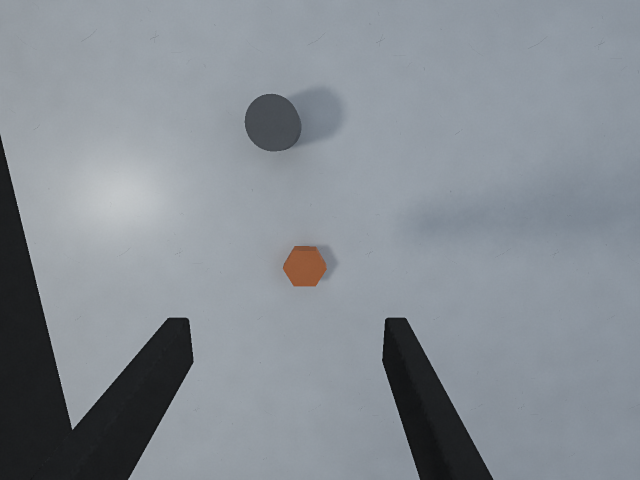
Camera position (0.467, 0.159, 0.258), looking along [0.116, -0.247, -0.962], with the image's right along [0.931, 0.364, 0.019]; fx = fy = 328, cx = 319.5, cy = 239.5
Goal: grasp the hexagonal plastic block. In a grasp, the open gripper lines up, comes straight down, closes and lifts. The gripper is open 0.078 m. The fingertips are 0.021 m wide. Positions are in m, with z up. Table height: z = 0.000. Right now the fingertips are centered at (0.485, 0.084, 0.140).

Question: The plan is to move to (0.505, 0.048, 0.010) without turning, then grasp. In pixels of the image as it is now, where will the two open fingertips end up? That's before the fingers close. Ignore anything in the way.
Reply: (260, 294) and (355, 294)

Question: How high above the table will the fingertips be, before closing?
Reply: 0.010 m

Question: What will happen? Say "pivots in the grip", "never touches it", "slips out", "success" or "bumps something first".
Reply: slips out
